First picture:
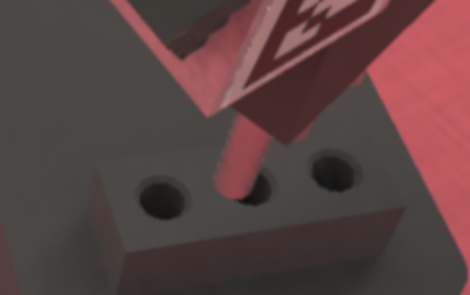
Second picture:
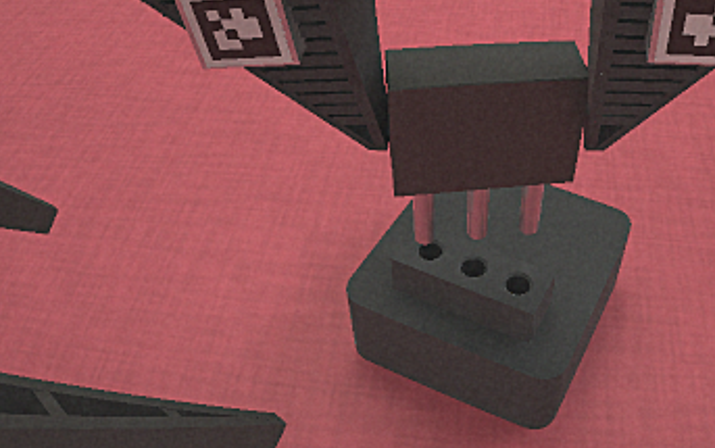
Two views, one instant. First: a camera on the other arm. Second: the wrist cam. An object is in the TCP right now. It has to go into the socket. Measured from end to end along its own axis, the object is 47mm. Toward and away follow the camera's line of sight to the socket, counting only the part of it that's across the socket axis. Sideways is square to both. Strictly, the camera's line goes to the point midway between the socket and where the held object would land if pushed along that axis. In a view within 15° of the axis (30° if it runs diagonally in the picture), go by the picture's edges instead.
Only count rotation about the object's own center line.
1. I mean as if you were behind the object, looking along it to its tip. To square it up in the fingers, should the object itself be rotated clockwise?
yes
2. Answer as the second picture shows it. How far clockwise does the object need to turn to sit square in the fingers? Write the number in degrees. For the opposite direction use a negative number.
12
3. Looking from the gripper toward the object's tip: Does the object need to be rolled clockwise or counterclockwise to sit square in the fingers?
clockwise
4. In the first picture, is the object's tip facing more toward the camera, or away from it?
away
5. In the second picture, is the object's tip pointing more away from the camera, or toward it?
away
